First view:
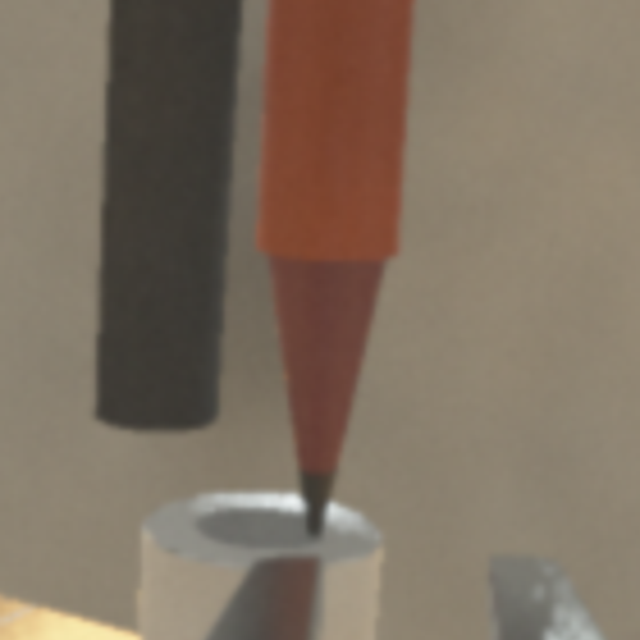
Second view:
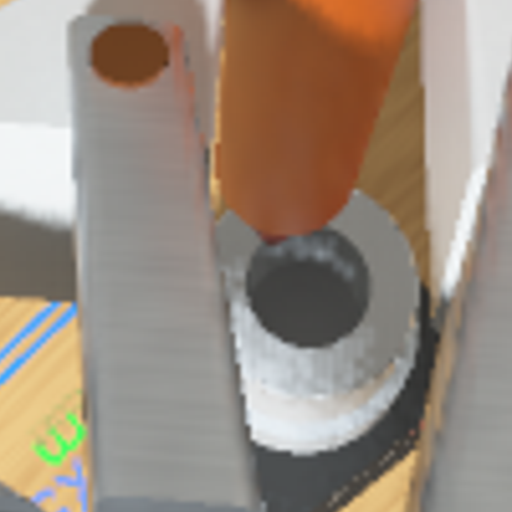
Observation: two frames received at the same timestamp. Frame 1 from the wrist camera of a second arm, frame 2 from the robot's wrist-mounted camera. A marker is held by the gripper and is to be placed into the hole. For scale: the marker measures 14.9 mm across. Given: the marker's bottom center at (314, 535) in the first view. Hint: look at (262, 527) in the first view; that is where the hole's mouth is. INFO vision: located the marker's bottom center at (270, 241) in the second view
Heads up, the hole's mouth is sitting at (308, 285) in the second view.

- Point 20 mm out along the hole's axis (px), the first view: (273, 352)
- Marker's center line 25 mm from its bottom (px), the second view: (281, 185)
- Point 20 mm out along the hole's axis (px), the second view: (314, 247)
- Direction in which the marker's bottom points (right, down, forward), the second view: [0.01, 0.41, 0.91]
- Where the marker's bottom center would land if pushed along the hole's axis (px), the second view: (270, 242)
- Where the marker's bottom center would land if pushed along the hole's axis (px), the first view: (314, 540)
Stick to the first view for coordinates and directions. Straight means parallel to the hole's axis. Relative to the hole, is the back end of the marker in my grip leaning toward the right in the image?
No
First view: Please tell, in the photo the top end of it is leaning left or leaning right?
left
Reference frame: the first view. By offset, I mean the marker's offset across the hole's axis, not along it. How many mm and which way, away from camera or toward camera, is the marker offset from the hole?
4 mm toward the camera.
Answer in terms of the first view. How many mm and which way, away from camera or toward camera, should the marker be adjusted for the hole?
4 mm away from the camera.
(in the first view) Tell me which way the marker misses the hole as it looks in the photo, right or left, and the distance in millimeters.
Right, 6 millimeters
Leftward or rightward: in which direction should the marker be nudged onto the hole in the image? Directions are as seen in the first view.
Leftward
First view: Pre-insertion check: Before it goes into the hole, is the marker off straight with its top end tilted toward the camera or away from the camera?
Its top end is tilted 2° toward the camera.
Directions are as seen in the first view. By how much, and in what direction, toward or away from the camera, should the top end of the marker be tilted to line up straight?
2° away from the camera
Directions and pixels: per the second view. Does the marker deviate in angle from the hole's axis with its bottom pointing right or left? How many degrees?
Left, 2°
